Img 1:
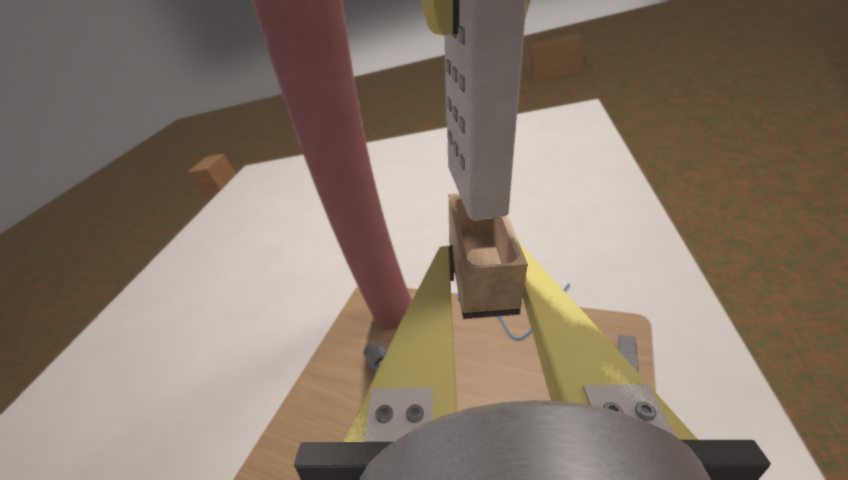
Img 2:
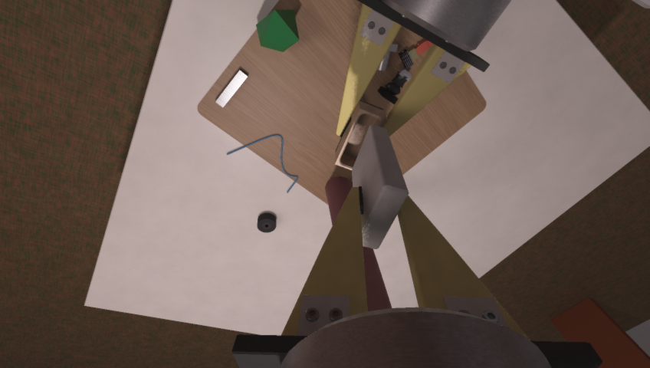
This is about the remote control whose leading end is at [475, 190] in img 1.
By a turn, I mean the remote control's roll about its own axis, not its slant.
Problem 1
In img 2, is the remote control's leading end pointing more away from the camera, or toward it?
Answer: Away
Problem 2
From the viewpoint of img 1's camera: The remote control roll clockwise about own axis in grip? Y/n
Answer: Yes
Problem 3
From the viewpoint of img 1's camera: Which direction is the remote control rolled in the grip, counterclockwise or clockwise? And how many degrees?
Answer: Clockwise, 20°
